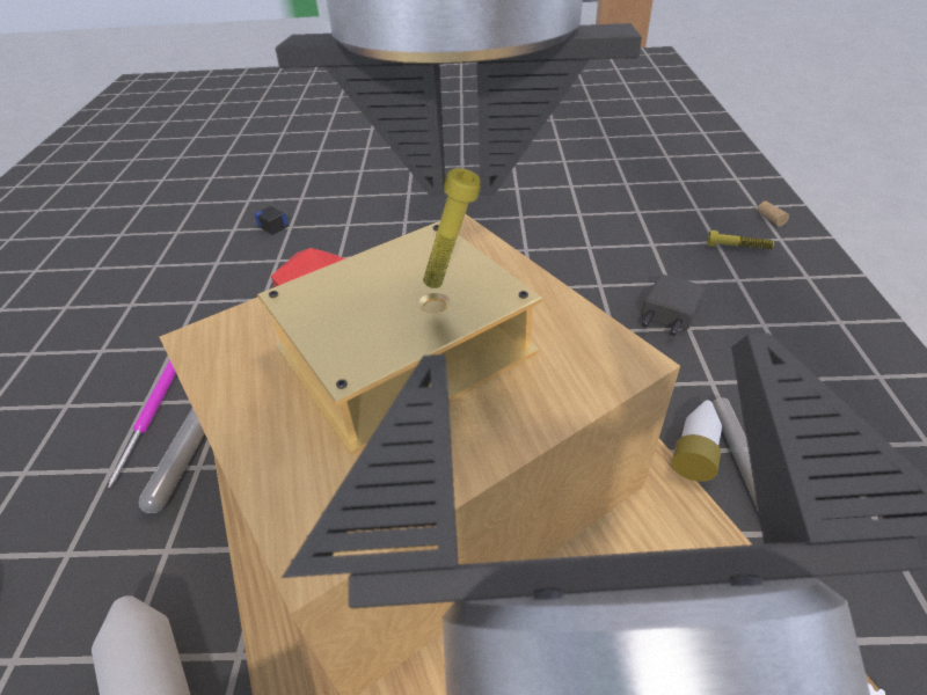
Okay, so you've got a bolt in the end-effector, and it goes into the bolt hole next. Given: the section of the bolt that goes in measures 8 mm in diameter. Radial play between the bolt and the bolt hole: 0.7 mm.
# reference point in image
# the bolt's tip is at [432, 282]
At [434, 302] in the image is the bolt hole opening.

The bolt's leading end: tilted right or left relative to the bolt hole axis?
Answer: left

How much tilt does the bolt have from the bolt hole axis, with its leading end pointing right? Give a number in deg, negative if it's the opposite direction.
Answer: -18
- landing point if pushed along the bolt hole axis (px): [434, 303]
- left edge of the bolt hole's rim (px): [422, 304]
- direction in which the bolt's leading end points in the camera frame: [-0.27, 0.67, 0.69]
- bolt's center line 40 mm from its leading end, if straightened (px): [422, 190]

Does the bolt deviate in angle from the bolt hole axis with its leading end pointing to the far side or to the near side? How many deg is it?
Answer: far side, 4°
